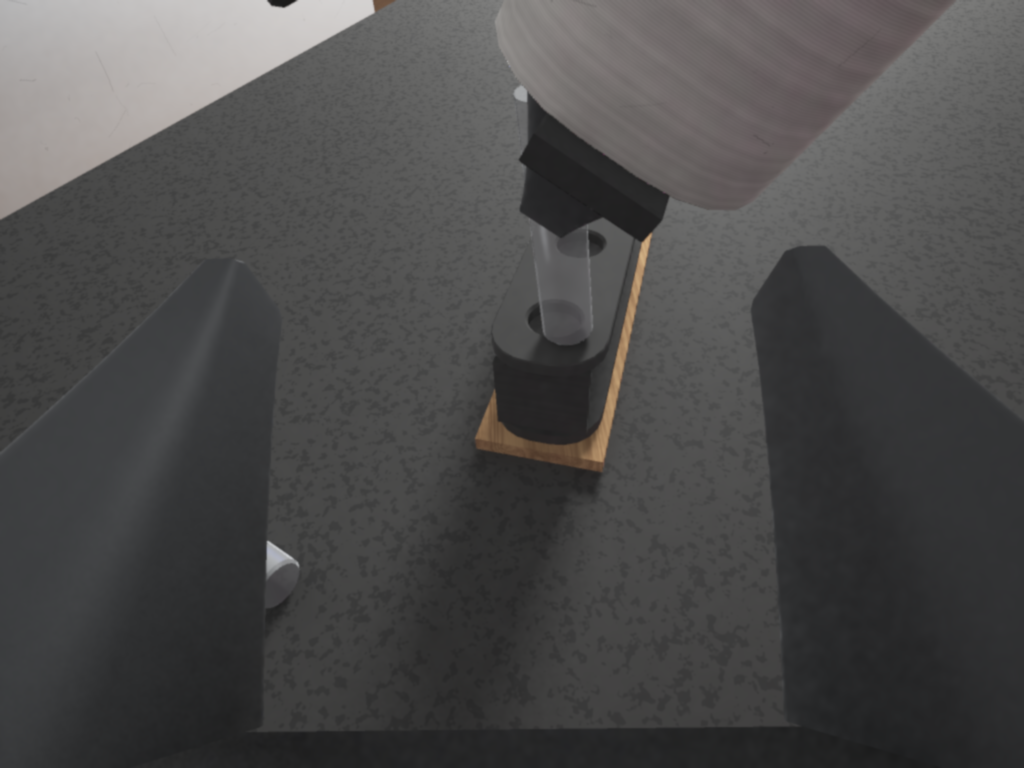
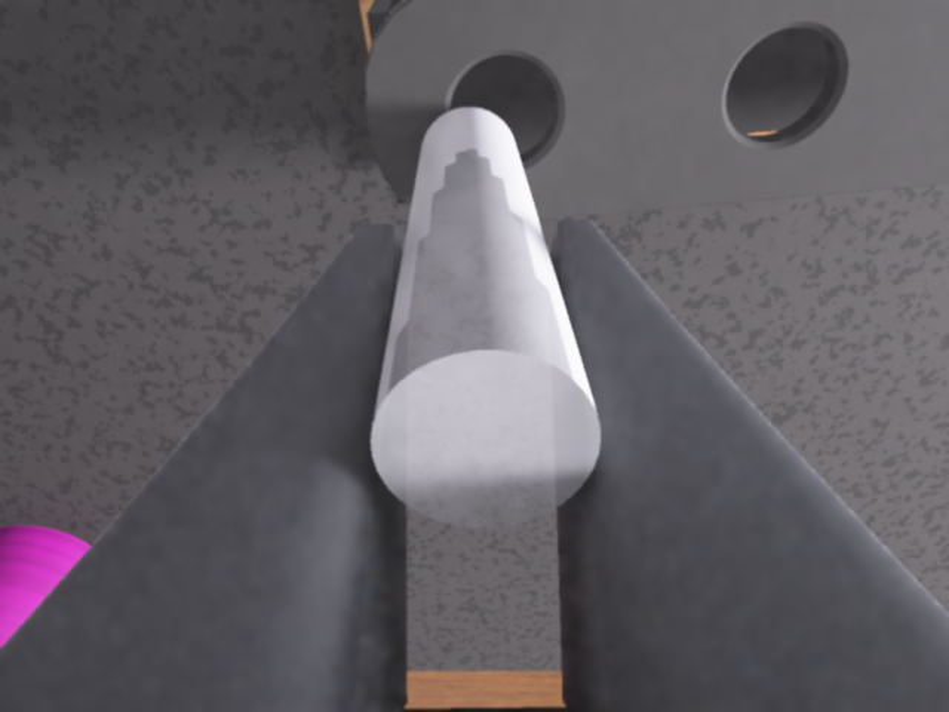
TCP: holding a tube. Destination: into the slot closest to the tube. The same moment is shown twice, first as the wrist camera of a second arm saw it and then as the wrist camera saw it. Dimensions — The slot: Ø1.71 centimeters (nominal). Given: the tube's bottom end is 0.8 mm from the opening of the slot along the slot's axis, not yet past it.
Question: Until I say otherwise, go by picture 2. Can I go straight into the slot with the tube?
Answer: Not yet. Tilt the tube's back end 5 degrees farther from the camera, pivoting on its tip. Shift the tube 6 mm right and 5 mm closer to the camera. Then slide it straight in.
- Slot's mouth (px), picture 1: (554, 317)
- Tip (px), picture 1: (568, 330)
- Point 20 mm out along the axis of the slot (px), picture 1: (555, 264)
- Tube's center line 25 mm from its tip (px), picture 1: (561, 261)
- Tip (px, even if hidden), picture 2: (468, 155)
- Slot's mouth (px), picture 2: (504, 115)
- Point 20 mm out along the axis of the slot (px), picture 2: (514, 163)
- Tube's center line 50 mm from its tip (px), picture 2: (477, 299)
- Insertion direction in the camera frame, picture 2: [-0.03, -0.61, 0.79]
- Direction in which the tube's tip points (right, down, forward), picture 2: [-0.02, -0.53, 0.84]
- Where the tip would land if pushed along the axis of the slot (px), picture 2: (468, 153)
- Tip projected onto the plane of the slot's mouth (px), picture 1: (567, 332)
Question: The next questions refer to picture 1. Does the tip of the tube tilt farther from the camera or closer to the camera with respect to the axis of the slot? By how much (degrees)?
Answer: Closer, 1 degree
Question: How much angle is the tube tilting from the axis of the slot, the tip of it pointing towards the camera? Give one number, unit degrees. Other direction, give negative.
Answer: 1
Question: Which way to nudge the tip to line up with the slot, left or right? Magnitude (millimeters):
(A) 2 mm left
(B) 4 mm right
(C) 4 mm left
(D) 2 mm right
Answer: C
